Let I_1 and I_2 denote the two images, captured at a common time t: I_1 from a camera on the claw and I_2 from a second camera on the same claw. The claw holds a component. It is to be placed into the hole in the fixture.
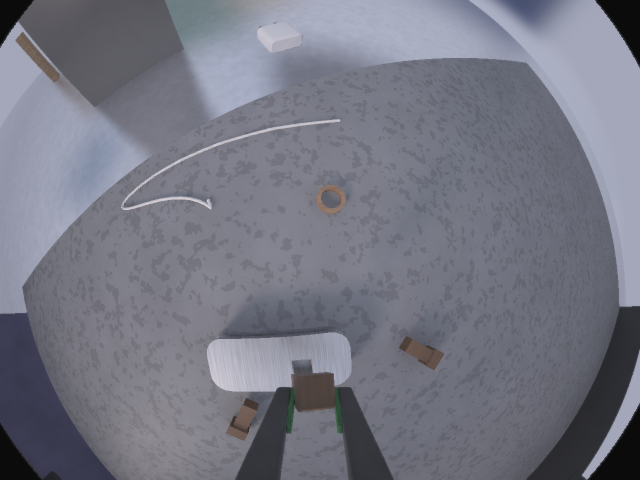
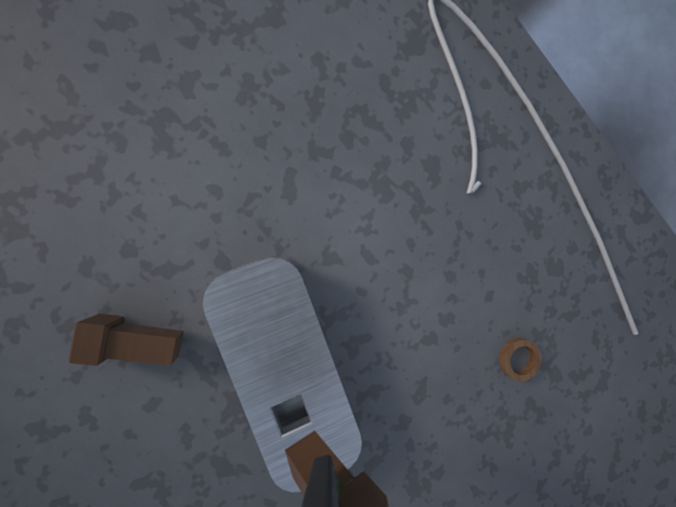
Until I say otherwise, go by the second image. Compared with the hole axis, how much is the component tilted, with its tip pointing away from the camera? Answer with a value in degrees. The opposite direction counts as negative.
-6
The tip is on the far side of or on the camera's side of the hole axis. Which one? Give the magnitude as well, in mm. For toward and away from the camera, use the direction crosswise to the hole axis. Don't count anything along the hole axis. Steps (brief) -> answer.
The second image: tip at (303, 453), hole at (291, 415)
The first image: tip at (301, 383), hole at (302, 368)
Let g be the gap along the axis, d the offset away from the second image's camera, and s the offset to the right in the second image
s ≈ 3.0 mm
In the second image it looks 11.2 mm out along the axis: 0.48 g + 0.88 d - 0.02 s = 11.2
In the first image it looks -1.2 mm across the axis (right is positive): 0.98 d + 0.22 s = -1.2
Solving: g = 26.9 mm, d = -1.9 mm
Answer: 1.9 mm to the camera's side
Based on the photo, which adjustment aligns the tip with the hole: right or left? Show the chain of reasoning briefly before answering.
Tip at (303, 453), hole at (291, 415)
Gap along the axis ≈ 27.0 mm
Pushed straight in, it lands at (298, 409)
Its miss has a component of 7.7 px right
Scale that way ≈ 2.57 px/mm
Offset = 7.7 / 2.57 = 3.0 mm
Answer: Left
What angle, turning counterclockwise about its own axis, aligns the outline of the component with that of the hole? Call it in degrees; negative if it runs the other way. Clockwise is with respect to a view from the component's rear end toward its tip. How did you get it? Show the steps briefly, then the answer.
Across its tip, its midline runs from (288, 463) to (318, 443)
Matched to the hole, that would run from (289, 465) to (317, 442)
So it's rolled about 5° clockwise
Answer: 5
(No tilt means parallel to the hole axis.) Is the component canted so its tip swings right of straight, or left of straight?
Left
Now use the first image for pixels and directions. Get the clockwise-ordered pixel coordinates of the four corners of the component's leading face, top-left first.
(290, 374), (311, 372), (312, 391), (292, 393)
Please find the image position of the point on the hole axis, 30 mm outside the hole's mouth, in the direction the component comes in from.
(304, 390)
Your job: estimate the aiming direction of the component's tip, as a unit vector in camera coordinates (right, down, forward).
[-0.22, 0.49, 0.84]
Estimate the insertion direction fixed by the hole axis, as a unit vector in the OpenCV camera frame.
[-0.08, 0.17, 0.98]
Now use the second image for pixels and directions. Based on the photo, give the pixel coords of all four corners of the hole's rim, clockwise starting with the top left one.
(271, 408), (300, 395), (310, 422), (282, 436)
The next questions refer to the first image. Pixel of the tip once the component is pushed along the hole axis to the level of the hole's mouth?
(300, 364)
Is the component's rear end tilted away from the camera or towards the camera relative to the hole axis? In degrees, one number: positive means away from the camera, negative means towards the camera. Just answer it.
-19
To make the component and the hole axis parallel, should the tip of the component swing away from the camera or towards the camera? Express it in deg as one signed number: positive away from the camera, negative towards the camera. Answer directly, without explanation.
-19
